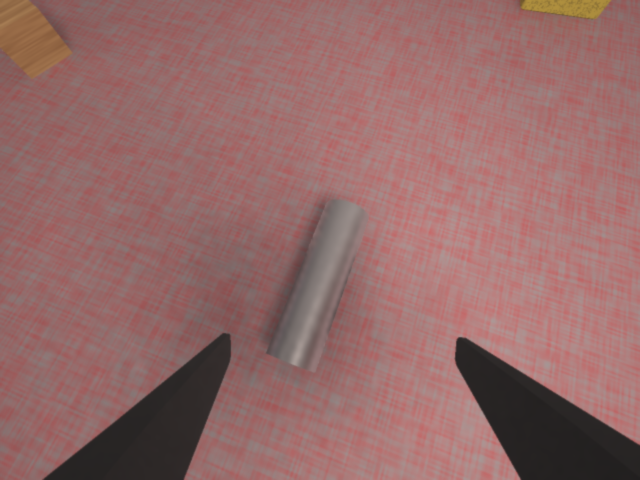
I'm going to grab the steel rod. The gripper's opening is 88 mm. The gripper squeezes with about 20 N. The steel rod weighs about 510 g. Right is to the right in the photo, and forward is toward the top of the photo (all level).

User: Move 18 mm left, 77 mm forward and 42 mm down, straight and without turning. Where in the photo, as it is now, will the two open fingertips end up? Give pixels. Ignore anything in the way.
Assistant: (229, 212) and (379, 214)

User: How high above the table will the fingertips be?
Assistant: 33 mm

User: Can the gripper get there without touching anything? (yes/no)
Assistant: yes
